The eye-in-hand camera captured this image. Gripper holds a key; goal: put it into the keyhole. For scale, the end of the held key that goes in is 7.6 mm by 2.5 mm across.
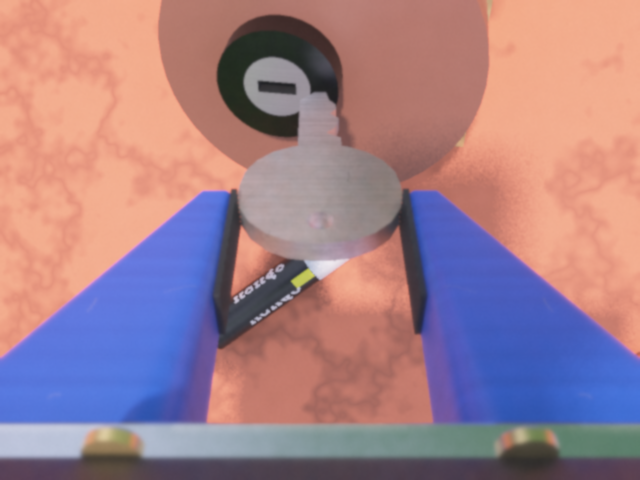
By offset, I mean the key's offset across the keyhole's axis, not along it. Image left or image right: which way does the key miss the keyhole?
Image right

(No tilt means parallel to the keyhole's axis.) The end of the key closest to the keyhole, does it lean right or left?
It leans left.

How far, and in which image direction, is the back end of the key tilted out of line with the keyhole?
7° to the right

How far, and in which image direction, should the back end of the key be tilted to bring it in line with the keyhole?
7° to the left

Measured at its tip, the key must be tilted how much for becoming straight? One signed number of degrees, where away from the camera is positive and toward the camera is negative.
-9°

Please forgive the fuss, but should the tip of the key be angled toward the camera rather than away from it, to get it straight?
Yes

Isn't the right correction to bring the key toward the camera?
No

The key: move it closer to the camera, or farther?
Farther
